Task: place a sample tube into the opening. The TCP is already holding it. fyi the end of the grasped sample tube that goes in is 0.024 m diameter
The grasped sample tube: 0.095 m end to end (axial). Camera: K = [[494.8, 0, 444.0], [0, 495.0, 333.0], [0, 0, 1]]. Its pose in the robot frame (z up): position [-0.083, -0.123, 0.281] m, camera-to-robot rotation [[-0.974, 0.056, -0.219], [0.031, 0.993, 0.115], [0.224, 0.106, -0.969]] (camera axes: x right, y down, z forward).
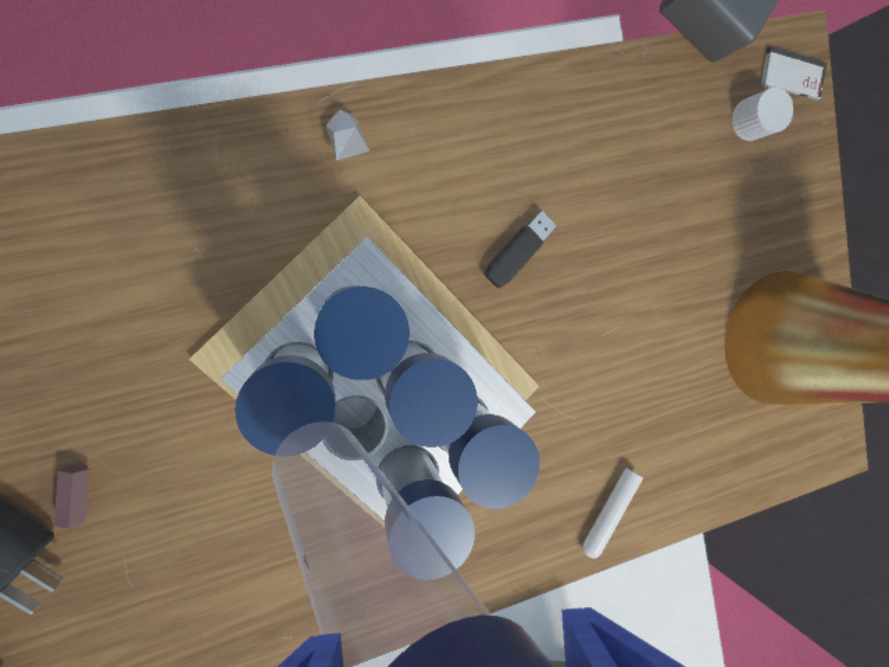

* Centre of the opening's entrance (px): (354,428)
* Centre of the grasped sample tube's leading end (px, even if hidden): (317,462)
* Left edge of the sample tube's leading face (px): (276,470)
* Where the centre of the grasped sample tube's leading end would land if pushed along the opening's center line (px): (321,402)
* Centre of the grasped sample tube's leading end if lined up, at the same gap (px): (366,498)
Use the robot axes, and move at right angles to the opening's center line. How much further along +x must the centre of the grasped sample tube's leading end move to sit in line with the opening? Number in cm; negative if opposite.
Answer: -1.28
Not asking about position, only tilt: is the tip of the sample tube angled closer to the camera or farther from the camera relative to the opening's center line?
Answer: Closer
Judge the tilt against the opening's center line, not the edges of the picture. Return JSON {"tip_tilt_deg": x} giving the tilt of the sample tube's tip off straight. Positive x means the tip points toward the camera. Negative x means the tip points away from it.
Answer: {"tip_tilt_deg": 6}
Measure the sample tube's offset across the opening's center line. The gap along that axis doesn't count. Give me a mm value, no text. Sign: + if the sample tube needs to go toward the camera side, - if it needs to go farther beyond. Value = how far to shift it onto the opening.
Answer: -12.3
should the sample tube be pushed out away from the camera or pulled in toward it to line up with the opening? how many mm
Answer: pushed out away from the camera, 12.3 mm
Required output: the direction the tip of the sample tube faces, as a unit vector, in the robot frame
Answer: [0.23, -0.10, -0.97]
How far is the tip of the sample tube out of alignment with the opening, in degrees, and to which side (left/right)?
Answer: 13 degrees, left
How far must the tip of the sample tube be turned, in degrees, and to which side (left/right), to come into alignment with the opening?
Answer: 13 degrees, right
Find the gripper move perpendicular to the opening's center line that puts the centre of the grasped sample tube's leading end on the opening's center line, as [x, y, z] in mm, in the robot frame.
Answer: [-12.8, 12.2, 0.0]
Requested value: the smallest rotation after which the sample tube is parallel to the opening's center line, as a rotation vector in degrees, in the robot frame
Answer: [6, 13, 0]
